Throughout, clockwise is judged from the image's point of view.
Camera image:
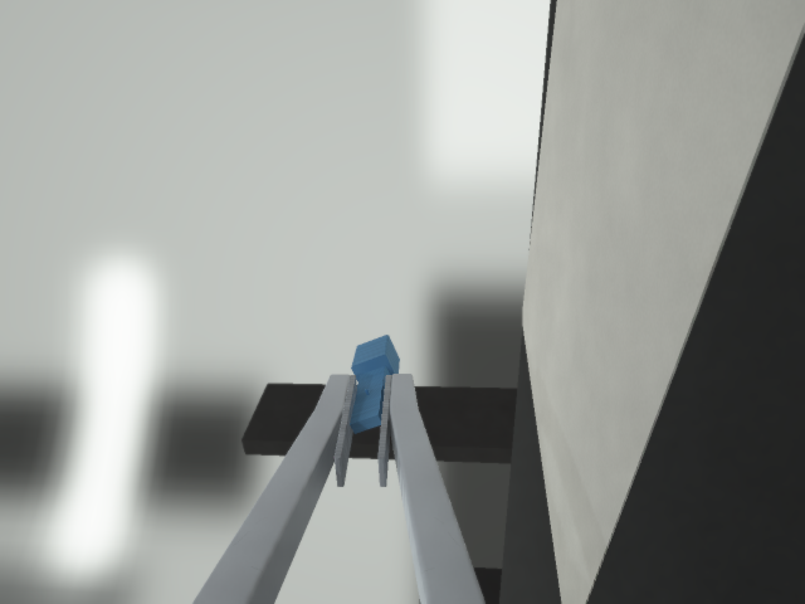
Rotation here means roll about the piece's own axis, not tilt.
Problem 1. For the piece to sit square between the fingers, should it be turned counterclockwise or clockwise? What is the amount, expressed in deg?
clockwise, 21°
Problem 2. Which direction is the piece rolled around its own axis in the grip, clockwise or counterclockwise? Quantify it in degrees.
counterclockwise, 21°
